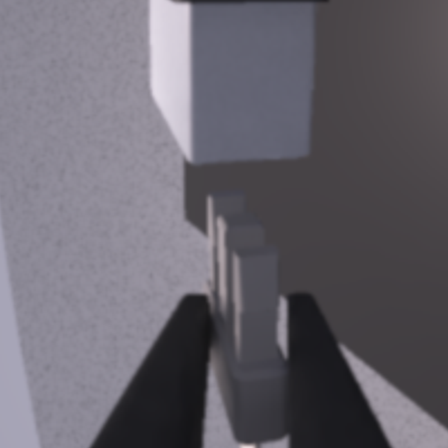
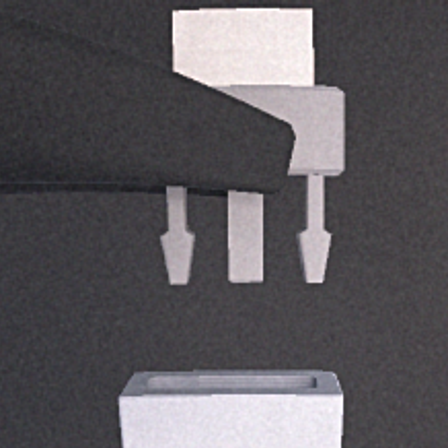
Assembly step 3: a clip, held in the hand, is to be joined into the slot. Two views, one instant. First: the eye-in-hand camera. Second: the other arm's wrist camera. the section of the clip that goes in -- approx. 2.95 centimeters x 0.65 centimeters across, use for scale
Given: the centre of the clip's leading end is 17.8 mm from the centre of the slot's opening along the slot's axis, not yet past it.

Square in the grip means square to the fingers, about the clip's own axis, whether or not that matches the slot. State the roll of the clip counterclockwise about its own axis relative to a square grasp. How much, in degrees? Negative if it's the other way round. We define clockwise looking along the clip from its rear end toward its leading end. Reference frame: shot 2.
-14.6
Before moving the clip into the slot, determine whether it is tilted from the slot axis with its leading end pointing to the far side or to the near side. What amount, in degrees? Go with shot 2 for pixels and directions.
near side, 1.2°
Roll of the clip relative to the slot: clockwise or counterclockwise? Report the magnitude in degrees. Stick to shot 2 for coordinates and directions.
counterclockwise, 1.9°
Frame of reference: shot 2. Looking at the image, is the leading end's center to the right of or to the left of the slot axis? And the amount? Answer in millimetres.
right, 2.9 mm
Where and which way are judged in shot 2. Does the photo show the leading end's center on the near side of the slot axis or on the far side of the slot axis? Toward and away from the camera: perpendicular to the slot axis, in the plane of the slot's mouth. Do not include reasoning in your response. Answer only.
far side
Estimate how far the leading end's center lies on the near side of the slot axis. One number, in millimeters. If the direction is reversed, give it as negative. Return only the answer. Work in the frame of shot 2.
-3.9
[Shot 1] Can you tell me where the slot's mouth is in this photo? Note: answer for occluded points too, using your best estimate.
(219, 120)
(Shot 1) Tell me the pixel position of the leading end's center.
(240, 219)
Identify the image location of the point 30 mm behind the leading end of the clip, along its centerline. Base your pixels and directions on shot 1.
(242, 369)
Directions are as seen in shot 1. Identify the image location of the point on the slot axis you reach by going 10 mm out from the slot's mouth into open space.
(219, 182)
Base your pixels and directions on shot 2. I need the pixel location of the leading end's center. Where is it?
(246, 280)
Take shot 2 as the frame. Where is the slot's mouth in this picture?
(231, 381)
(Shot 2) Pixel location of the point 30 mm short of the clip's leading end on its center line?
(244, 113)
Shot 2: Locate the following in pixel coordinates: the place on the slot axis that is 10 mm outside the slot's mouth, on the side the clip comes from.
(230, 327)
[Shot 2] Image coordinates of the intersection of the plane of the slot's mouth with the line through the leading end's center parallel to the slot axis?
(247, 375)
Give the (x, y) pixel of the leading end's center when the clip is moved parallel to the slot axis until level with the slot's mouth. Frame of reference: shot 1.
(241, 114)
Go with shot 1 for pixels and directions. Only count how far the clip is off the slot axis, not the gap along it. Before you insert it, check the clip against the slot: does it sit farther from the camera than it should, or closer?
Farther
